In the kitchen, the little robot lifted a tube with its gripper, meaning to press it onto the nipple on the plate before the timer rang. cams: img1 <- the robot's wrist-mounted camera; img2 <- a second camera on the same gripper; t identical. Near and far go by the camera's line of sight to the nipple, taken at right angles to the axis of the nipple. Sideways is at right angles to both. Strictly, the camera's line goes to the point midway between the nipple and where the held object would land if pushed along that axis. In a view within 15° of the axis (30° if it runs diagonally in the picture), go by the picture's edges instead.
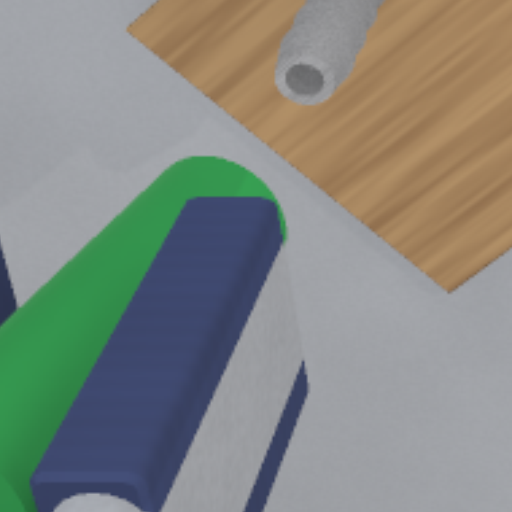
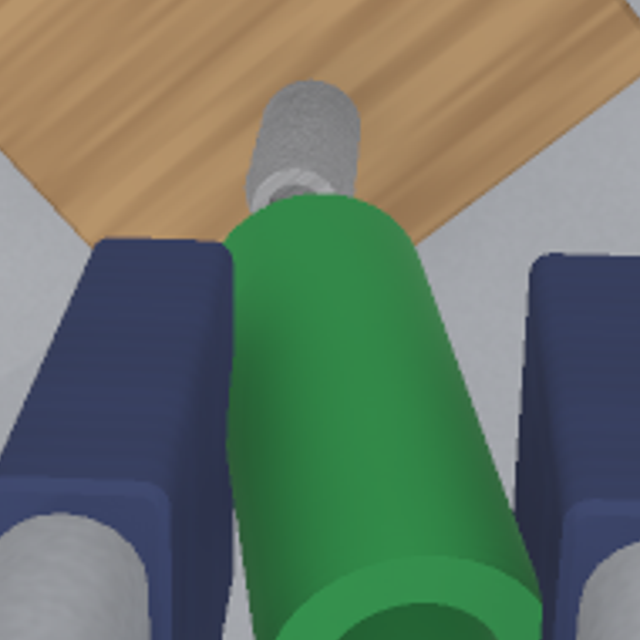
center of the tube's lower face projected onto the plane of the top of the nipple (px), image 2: [329, 186]
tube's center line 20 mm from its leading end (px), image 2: [355, 453]
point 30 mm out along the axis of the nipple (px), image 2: [266, 370]

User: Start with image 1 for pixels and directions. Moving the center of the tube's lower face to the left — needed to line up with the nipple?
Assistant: no

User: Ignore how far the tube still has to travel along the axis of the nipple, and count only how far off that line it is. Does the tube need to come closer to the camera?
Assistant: Yes.

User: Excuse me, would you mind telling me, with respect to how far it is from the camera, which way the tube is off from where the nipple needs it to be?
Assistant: Too far from the camera
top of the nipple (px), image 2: [295, 211]

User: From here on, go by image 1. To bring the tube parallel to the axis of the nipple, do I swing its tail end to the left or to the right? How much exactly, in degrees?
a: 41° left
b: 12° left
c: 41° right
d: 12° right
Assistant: d
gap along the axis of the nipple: 21.4 mm
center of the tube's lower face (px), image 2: [314, 291]
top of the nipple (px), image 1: [304, 80]
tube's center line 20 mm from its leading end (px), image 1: [102, 343]
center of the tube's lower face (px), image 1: [220, 218]
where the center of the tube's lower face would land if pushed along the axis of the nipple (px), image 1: [284, 95]
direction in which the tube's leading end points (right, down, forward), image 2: [-0.14, -0.51, 0.85]

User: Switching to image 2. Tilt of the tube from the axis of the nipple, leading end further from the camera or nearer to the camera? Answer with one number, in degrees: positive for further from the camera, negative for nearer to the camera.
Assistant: -5

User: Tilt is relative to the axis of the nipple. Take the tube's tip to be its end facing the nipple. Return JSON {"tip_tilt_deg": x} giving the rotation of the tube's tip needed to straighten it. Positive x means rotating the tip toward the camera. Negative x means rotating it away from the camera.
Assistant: {"tip_tilt_deg": -5}
